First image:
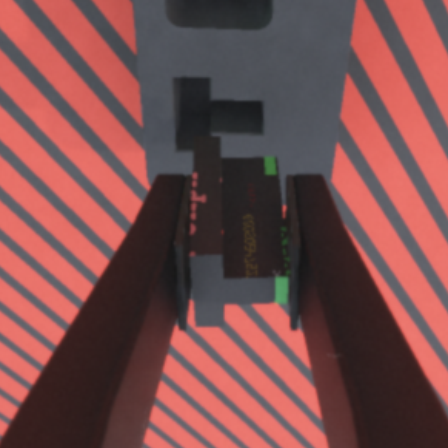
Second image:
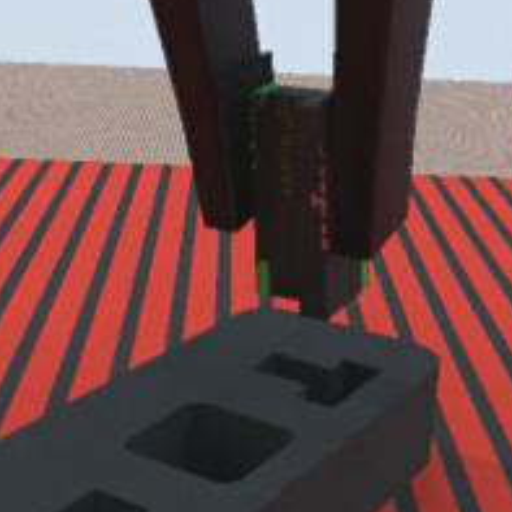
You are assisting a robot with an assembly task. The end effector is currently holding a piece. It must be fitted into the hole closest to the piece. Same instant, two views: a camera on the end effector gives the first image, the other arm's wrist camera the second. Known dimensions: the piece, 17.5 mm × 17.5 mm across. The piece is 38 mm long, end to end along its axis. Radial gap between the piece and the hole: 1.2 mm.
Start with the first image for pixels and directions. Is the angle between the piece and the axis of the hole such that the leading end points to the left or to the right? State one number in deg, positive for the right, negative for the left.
-2

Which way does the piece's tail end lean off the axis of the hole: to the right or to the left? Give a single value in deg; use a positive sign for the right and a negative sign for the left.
2

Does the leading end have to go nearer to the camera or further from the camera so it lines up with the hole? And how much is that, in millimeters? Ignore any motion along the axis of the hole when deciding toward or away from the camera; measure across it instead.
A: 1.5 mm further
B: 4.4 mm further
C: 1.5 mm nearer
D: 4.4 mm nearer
D

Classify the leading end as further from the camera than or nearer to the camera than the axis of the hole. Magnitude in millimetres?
further, 4.4 mm

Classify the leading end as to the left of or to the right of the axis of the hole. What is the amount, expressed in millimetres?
right, 4.4 mm

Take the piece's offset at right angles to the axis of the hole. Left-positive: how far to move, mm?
4.4 mm

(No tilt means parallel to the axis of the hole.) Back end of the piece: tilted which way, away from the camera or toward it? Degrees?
Toward the camera, 5°

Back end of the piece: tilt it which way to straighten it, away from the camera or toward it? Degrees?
Away from the camera, 5°

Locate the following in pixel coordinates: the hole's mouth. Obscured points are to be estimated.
(218, 117)

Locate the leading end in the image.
(236, 170)

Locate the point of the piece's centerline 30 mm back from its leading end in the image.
(240, 261)

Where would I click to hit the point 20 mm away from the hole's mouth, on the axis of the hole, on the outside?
(215, 173)

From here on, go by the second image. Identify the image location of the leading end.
(305, 295)

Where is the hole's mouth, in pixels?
(310, 373)

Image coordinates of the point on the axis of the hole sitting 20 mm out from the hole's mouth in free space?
(316, 270)

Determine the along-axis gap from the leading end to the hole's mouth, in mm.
13.1 mm

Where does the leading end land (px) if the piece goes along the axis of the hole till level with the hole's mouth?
(301, 359)

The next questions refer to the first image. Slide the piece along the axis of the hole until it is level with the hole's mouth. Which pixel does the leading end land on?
(237, 133)

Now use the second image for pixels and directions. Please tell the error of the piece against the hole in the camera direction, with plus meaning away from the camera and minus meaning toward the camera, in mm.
+5.9 mm

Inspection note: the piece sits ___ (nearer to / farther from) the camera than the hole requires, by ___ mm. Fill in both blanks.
Farther from, 5.9 mm
